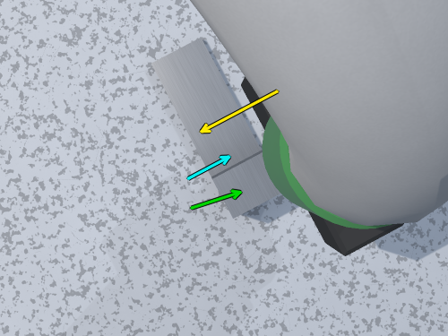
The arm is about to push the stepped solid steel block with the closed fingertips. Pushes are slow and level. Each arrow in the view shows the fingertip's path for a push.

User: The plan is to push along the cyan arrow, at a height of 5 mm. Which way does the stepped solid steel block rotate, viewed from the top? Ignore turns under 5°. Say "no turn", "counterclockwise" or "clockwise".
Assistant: no turn
